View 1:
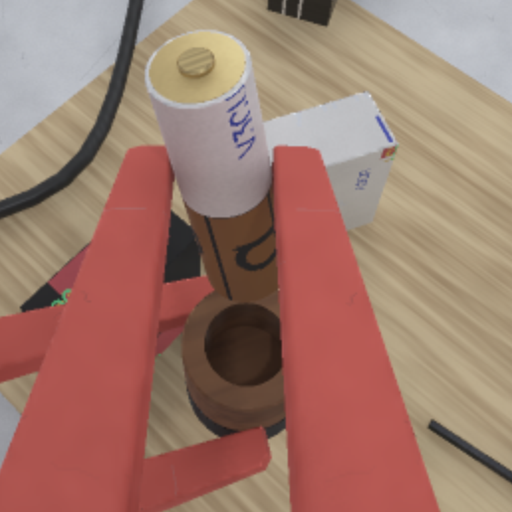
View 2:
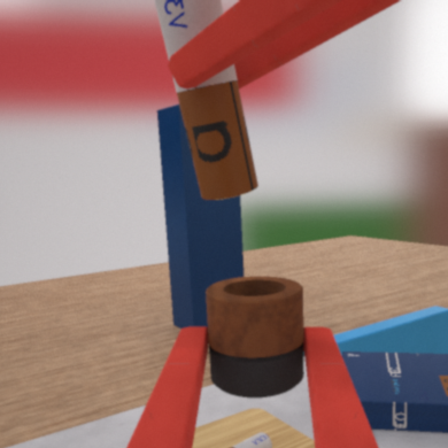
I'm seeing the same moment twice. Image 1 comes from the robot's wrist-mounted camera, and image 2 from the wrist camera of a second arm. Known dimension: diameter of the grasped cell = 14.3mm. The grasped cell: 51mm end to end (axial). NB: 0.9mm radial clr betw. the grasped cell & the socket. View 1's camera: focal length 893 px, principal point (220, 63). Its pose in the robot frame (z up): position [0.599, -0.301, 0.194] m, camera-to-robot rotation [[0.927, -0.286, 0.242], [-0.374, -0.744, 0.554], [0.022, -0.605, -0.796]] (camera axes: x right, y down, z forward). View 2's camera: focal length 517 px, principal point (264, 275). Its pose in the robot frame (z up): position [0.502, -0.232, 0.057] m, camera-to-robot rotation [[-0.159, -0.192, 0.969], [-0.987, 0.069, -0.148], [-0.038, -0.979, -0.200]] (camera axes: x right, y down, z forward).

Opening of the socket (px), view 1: (246, 343)
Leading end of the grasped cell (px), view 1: (247, 265)
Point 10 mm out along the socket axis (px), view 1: (247, 325)
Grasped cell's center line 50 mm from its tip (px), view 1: (197, 66)
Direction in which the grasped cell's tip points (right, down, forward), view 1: [0.16, 0.69, 0.71]
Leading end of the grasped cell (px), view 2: (230, 192)
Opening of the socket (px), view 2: (254, 287)
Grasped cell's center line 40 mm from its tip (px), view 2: (191, 16)
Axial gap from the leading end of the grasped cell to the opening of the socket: 24.1 mm
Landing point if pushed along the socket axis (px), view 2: (234, 286)
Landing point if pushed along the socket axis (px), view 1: (246, 316)
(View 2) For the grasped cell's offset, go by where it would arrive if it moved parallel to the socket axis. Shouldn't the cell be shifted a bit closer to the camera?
Yes
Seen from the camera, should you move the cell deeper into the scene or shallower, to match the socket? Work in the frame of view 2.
Shallower
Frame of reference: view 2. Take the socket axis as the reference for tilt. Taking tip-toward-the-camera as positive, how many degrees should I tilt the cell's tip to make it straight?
5.8 degrees
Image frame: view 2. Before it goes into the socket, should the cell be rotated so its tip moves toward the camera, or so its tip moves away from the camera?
It should be rotated so its tip moves toward the camera.
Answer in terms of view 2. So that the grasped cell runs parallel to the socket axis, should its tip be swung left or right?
Left
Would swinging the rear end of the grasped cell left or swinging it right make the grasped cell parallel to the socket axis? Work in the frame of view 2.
Right
